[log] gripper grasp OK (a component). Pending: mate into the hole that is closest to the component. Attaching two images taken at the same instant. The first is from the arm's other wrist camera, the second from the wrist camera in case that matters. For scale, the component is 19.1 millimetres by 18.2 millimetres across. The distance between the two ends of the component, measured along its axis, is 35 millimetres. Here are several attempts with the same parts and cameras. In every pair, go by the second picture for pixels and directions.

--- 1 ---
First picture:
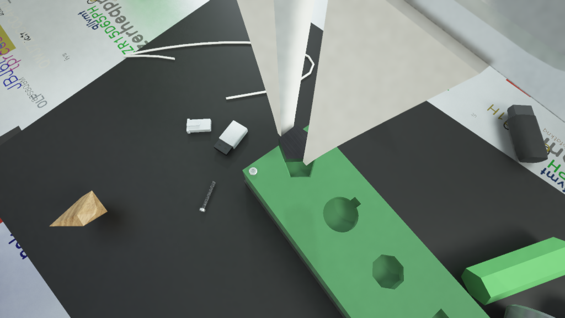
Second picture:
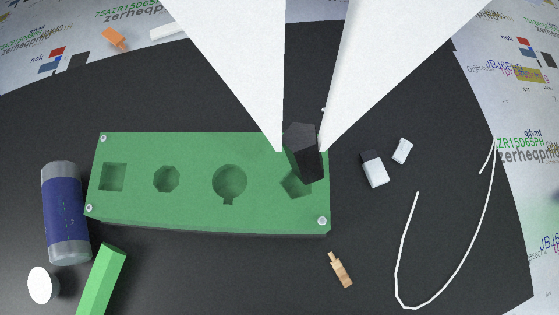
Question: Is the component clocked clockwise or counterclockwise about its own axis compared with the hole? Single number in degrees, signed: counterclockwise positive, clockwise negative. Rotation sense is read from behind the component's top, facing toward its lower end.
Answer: 1

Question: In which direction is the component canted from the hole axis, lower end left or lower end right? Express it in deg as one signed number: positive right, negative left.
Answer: 16

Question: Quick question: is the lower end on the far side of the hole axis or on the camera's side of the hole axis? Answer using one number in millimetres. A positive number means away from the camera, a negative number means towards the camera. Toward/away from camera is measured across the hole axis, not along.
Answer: 3.6
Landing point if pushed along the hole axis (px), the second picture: [307, 179]
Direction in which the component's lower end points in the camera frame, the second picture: [0.23, 0.52, 0.82]

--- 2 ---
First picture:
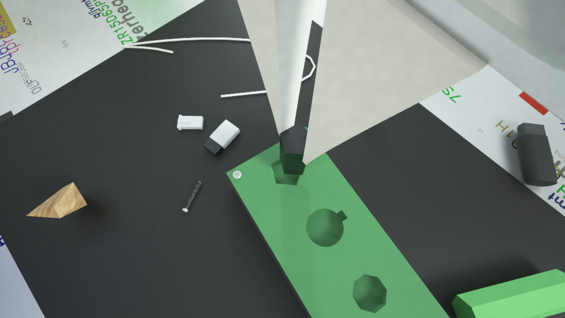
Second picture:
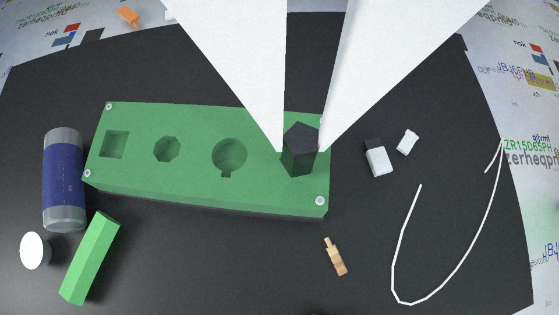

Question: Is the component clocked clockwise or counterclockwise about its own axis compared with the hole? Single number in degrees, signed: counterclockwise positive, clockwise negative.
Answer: 0

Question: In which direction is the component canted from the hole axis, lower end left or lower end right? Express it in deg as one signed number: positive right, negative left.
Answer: 0

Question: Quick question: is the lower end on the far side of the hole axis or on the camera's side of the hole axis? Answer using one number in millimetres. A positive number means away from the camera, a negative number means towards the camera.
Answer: -5.2
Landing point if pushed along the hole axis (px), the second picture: [296, 168]
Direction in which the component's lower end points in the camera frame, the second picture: [-0.01, 0.36, 0.93]

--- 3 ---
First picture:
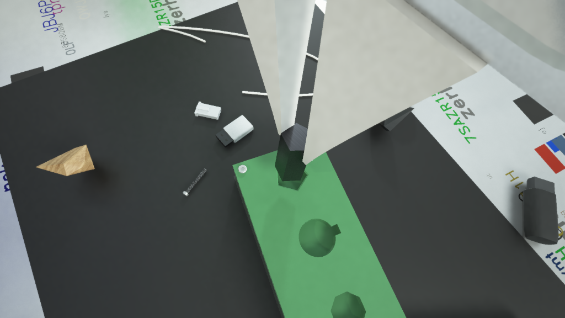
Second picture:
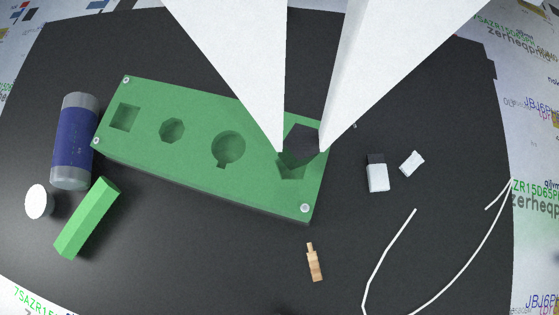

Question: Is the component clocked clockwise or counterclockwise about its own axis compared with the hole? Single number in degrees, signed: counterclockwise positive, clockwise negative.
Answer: 20

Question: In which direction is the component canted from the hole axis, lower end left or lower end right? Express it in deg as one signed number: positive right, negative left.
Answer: -6

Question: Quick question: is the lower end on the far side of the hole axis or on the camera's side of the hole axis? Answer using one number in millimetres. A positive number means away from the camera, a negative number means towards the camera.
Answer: 2.2
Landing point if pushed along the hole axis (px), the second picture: [293, 161]
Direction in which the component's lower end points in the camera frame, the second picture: [-0.08, 0.18, 0.98]

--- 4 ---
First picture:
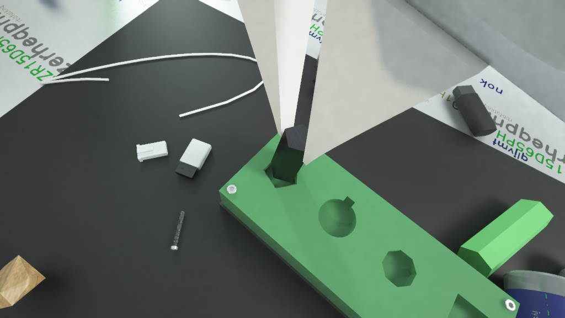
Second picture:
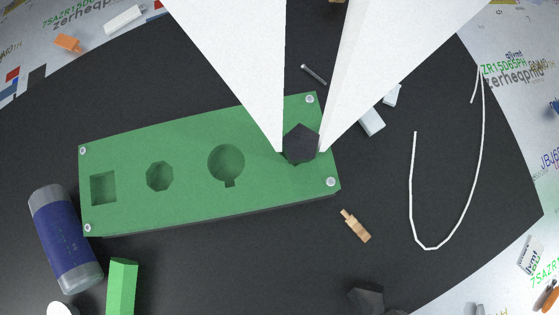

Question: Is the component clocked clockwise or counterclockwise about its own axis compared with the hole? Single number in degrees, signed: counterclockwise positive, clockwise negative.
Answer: -25

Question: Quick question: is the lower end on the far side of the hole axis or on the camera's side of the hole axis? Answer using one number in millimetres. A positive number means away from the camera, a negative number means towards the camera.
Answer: -1.9
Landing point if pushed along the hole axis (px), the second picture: [297, 150]
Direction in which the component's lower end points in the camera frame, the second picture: [0.00, 0.07, 1.00]
